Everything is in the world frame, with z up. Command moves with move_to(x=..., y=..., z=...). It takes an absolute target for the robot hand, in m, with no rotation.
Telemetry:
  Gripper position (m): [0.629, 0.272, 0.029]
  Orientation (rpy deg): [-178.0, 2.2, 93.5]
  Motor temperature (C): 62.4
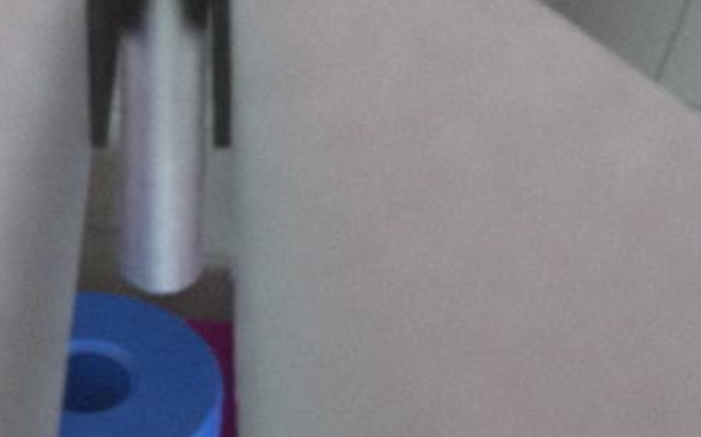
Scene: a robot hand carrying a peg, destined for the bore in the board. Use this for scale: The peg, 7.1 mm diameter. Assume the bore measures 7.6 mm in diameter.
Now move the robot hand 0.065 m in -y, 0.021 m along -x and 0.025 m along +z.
move_to(x=0.608, y=0.207, z=0.054)
